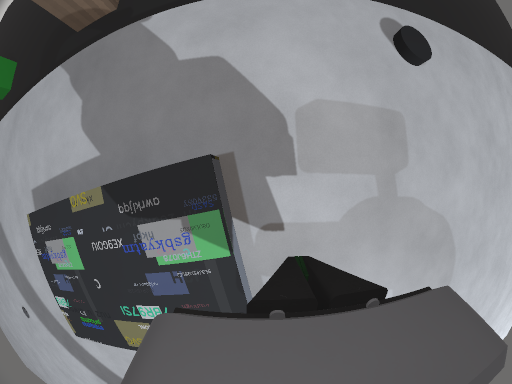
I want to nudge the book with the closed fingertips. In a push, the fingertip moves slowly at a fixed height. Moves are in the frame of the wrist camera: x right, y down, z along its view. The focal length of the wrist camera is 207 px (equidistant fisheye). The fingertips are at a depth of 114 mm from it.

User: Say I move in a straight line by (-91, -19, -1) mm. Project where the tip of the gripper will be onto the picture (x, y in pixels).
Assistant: (146, 224)

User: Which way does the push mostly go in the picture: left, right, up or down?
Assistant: left

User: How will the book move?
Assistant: It slides, and turns counterclockwise by about 15° (seen from above).

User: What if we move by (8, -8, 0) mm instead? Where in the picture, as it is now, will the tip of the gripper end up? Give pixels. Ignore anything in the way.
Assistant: (311, 245)

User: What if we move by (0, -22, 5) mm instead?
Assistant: (297, 219)

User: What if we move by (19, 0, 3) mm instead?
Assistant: (327, 255)

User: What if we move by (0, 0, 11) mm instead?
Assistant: (294, 253)

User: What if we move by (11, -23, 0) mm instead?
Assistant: (317, 219)

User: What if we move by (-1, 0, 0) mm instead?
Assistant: (297, 258)
